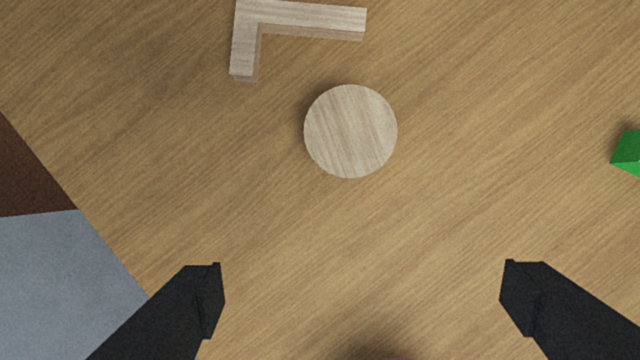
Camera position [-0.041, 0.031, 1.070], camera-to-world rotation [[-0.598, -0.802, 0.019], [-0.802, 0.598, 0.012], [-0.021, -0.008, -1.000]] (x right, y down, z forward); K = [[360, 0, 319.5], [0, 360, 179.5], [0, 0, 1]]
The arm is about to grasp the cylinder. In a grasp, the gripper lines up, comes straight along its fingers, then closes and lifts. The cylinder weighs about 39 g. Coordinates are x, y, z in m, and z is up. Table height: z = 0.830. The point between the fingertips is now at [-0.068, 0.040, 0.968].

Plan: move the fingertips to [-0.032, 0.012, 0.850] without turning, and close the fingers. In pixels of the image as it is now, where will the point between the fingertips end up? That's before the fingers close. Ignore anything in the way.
[344, 152]

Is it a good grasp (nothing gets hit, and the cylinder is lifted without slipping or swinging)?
Yes.
